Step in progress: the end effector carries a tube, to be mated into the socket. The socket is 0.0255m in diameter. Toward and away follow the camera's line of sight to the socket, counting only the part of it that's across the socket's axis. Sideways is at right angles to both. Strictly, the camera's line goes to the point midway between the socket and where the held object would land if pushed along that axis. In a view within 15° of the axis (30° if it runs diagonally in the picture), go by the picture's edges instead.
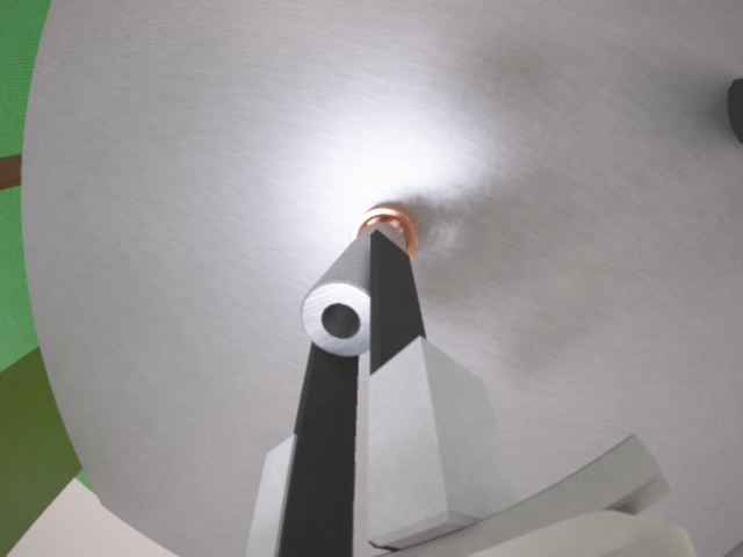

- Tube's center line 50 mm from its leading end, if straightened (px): (361,283)
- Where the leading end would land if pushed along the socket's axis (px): (383,241)
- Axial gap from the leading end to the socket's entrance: 9.7 mm
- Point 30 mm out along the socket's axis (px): (374,258)
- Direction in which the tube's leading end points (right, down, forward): [0.17, -0.35, 0.92]
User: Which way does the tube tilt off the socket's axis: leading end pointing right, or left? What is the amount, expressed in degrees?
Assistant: 0°
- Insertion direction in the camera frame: [0.17, -0.35, 0.92]
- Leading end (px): (381,246)
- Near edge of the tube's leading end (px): (392,225)
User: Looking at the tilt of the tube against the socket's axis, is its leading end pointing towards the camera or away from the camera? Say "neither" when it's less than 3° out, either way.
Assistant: neither
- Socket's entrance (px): (383,241)
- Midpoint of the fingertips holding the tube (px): (365,269)
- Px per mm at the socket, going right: 1.9
